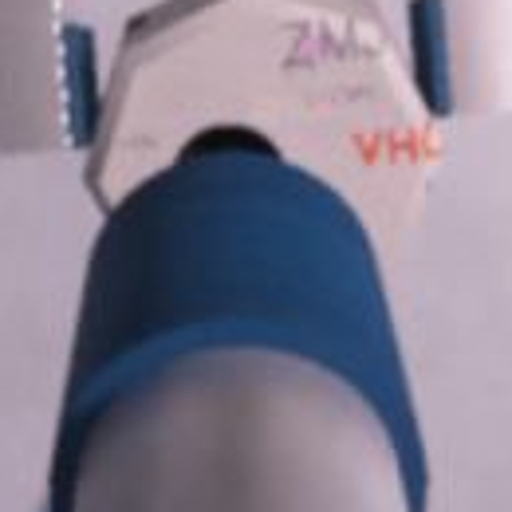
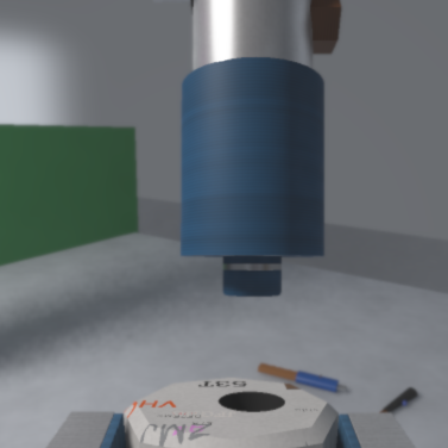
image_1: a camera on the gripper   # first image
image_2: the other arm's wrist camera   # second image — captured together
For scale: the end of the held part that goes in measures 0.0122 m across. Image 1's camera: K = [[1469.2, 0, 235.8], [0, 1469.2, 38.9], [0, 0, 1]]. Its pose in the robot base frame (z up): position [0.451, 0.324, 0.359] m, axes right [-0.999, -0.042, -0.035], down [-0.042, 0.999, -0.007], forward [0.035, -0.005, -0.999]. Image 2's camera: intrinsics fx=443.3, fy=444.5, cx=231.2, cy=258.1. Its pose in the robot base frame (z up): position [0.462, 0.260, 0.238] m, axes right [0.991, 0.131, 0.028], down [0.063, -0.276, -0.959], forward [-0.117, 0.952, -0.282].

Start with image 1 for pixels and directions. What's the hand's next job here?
It's lined up and straight, so guide it straight in.
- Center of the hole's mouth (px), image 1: (229, 177)
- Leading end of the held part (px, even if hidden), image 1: (231, 256)
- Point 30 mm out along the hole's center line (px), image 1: (232, 290)
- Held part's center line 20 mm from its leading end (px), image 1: (234, 348)
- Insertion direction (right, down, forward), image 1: [-0.02, -0.29, 0.96]
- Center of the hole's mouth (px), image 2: (251, 401)
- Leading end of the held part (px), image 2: (251, 294)
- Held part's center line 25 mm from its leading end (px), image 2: (252, 174)
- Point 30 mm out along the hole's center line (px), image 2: (252, 255)
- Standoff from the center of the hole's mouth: 21.9 mm
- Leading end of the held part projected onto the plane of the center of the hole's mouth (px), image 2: (251, 401)
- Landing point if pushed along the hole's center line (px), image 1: (229, 177)

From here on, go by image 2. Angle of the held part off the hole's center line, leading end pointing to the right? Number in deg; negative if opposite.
0
